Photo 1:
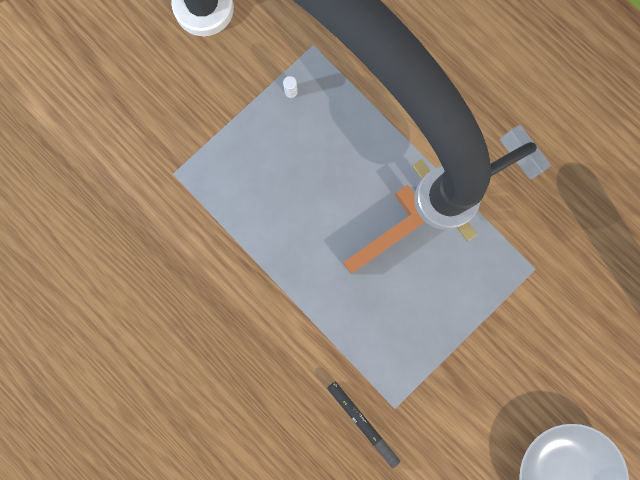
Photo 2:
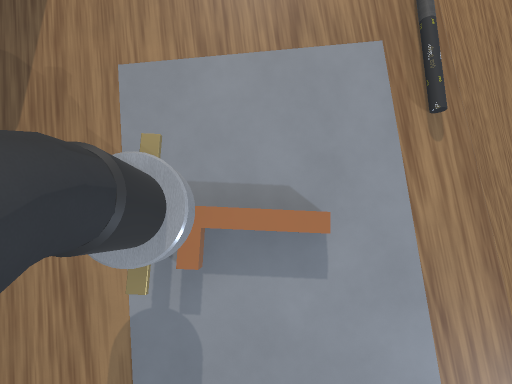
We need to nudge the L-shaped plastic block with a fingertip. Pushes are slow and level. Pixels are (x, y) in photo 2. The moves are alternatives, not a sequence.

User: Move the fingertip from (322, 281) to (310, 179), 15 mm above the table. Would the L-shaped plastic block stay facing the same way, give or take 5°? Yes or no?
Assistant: No

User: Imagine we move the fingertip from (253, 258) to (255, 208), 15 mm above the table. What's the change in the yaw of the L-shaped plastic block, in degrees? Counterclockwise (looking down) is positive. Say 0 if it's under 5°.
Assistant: 21

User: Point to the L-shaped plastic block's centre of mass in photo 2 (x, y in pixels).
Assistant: (241, 225)

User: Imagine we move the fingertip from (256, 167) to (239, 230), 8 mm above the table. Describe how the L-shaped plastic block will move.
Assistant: It slides along with almost no turn.

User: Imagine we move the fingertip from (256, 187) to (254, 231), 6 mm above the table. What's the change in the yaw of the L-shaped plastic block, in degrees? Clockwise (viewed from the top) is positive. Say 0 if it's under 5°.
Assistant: 24

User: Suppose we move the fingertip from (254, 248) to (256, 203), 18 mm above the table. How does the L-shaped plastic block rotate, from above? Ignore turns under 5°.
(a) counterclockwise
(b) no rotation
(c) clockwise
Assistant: a
